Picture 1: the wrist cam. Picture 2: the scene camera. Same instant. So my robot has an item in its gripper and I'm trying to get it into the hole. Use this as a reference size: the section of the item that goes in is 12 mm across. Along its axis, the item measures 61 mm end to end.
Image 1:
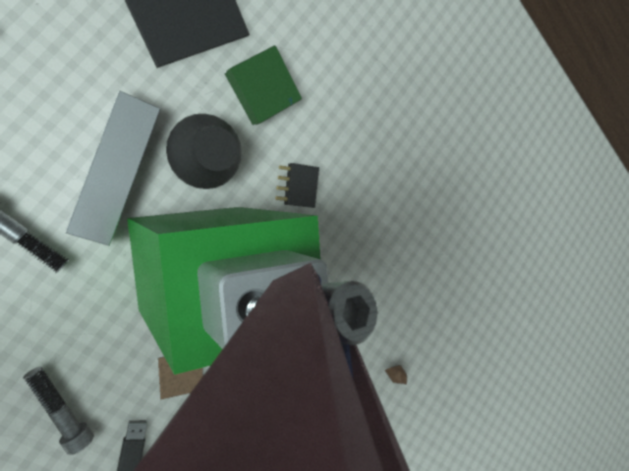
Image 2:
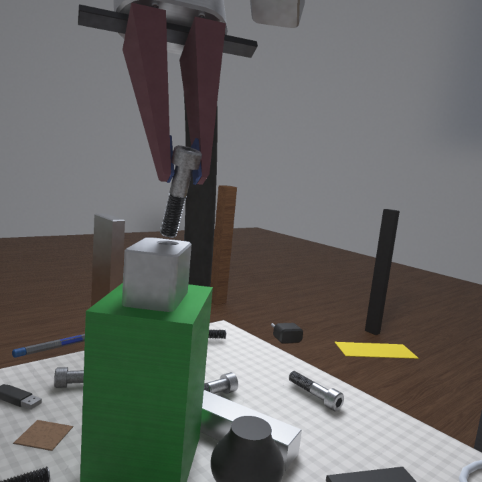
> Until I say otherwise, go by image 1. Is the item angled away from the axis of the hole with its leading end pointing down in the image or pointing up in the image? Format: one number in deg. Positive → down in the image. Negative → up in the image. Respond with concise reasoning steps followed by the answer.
Leading end at [258, 311]
50 mm back along its center line: [334, 312]
If it were straight, that would be at [317, 349]
The difference has a component of 32.9 px up in the image
At about 3.18 px/mm, that's 32.9 / 3.18 = 10.3 mm
Its back end leans asin(10.3 / 50) = 12° that way, so its leading end points down in the image
=> 12
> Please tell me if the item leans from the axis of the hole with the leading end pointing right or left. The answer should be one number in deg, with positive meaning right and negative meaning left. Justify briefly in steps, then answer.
Leading end at [258, 311]
50 mm back along its center line: [334, 312]
If it were straight, that would be at [317, 349]
The difference has a component of 19.5 px right
At about 2.9 px/mm, that's 19.5 / 2.9 = 6.7 mm
Its back end leans asin(6.7 / 50) = 8° that way, so its leading end points left
=> -8
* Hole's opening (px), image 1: [254, 307]
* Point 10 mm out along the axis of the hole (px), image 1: [263, 313]
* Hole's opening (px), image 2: [167, 242]
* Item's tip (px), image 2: [168, 234]
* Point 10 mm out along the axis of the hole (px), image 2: [168, 228]
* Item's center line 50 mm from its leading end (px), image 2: [184, 164]
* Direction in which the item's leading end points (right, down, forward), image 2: [-0.27, 0.90, 0.33]
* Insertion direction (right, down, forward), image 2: [-0.09, 0.98, 0.18]
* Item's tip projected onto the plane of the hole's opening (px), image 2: [167, 242]
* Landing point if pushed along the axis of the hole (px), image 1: [253, 307]
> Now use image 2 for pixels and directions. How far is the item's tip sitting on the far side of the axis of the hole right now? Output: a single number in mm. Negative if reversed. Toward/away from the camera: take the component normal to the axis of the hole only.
0.3
